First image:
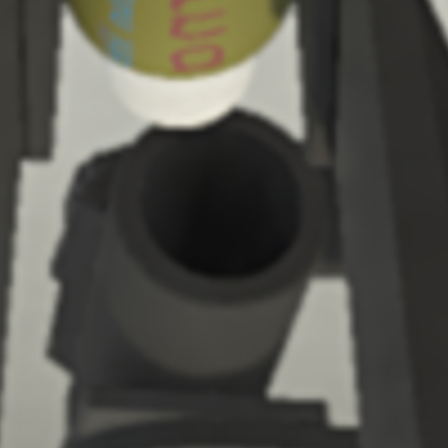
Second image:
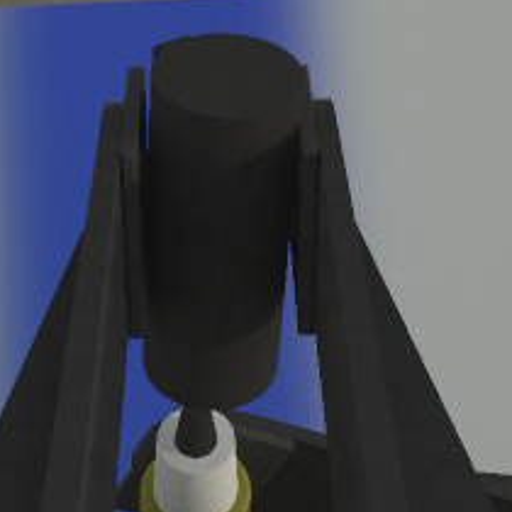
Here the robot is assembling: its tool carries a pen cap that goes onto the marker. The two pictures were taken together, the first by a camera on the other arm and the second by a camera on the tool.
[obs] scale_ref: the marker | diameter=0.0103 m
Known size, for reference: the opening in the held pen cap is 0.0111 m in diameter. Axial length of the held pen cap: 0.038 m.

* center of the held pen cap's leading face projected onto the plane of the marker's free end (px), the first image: (224, 125)
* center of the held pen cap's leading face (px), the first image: (221, 202)
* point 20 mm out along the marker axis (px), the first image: (179, 231)
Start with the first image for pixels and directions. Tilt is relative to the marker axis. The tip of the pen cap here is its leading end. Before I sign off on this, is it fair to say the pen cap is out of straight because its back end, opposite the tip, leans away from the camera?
No
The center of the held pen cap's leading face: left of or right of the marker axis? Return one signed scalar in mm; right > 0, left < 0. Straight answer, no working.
+2.9
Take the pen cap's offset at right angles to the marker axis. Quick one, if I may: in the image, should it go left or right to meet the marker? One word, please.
left
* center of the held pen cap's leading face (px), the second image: (210, 360)
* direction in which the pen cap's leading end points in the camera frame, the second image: [-0.05, 0.87, 0.48]
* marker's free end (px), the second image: (196, 405)
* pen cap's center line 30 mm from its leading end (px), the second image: (223, 137)
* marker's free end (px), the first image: (179, 103)
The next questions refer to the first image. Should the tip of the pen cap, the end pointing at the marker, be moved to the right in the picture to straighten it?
No
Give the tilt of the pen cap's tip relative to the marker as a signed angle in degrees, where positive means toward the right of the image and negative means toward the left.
+7°
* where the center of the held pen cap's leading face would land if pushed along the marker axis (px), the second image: (209, 426)
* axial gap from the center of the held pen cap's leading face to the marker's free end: 11.6 mm
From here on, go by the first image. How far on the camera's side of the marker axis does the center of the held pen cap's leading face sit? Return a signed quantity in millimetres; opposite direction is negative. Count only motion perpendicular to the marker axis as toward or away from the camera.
+1.5
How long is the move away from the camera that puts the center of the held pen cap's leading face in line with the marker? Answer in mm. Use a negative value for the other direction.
+1.5
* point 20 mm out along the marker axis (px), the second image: (197, 289)
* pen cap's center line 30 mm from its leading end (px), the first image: (169, 377)
